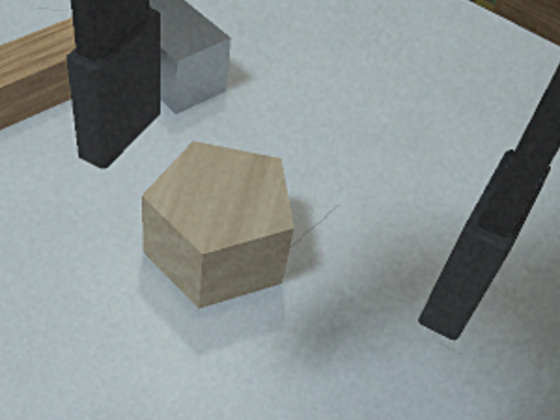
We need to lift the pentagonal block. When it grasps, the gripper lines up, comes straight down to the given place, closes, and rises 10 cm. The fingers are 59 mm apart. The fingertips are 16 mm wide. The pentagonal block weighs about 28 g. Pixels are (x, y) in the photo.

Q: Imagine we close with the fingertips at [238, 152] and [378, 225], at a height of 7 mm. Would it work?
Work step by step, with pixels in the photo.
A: Way in: clear.
Between the pads: nothing. They close 6 mm to the side of it.
Answer: No.
